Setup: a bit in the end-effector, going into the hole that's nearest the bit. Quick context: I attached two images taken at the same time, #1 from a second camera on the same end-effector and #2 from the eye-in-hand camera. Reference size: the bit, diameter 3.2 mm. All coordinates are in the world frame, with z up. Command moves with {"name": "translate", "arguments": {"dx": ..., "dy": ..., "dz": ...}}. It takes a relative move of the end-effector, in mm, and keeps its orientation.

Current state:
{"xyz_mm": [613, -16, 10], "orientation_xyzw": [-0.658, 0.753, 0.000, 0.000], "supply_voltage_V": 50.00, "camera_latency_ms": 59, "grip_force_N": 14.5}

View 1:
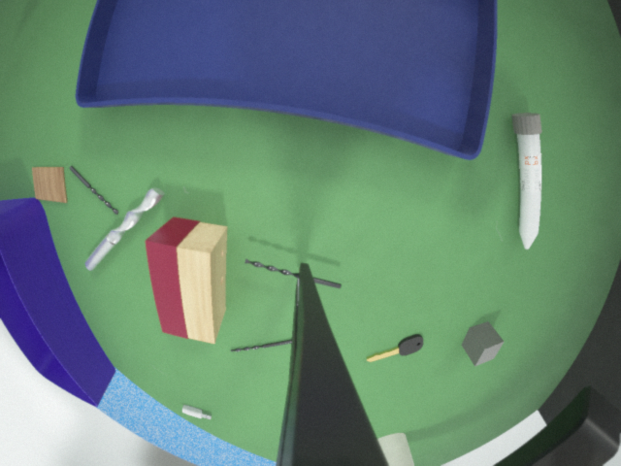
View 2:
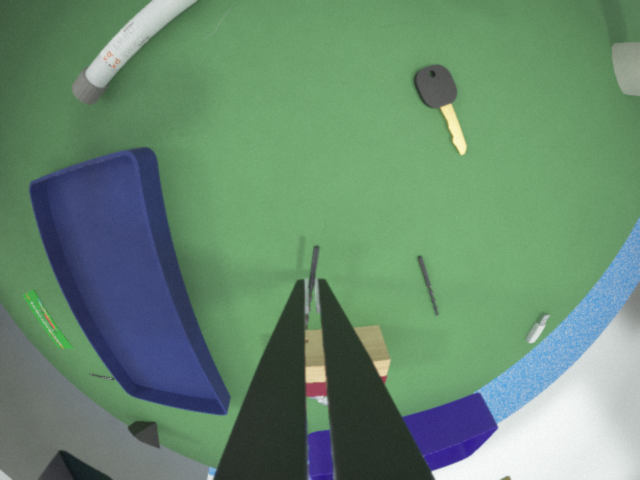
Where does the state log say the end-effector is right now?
[613, -16, 10]
